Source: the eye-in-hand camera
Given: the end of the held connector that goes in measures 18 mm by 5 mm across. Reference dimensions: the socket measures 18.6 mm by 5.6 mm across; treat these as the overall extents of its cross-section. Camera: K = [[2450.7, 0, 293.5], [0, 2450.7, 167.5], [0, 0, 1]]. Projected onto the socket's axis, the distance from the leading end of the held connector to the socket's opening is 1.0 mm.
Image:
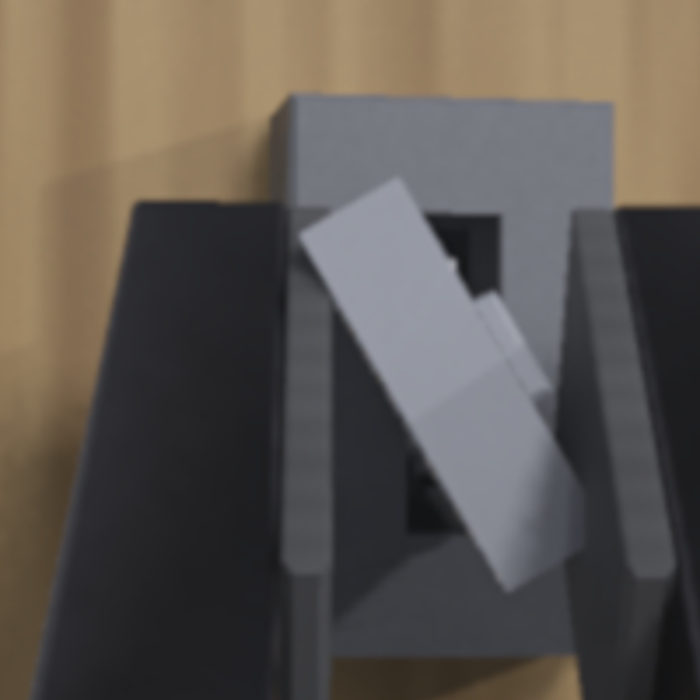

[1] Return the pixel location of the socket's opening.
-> (454, 372)
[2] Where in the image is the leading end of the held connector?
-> (427, 378)
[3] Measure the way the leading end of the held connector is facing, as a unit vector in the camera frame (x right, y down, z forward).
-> [0.01, 0.08, 1.00]
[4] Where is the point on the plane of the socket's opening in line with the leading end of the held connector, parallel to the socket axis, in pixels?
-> (424, 379)
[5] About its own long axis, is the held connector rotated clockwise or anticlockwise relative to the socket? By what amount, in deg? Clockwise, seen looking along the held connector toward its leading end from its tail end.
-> 30.8 deg anticlockwise
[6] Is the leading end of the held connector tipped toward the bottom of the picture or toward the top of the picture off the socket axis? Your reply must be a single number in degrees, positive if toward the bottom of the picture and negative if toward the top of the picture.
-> -2.5
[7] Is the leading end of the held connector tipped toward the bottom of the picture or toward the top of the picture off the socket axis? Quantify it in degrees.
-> 2.5 deg up
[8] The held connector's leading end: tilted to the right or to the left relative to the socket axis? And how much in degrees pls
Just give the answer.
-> 7.6 deg right
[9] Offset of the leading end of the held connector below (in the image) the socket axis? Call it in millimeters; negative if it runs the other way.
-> 0
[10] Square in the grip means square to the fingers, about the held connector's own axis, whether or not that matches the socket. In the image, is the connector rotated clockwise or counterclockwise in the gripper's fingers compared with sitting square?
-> counterclockwise
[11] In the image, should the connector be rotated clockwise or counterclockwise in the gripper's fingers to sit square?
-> clockwise
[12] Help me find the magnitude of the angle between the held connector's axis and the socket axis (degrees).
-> 8.0
